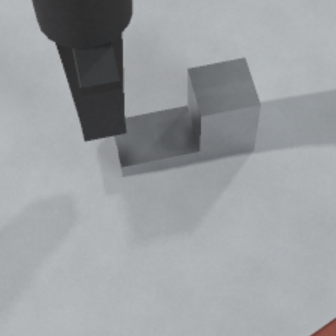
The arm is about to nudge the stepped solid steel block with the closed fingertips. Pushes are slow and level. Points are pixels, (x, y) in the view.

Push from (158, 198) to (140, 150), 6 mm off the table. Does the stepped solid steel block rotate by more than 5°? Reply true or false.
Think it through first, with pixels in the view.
In the view, it goes mostly up.
The center of mass is at (205, 118). Projected to the push's height, it's at (204, 130).
The push's line passes left of the center of mass.
Pushing up, left of the center of mass, turns it clockwise.
Answer: true
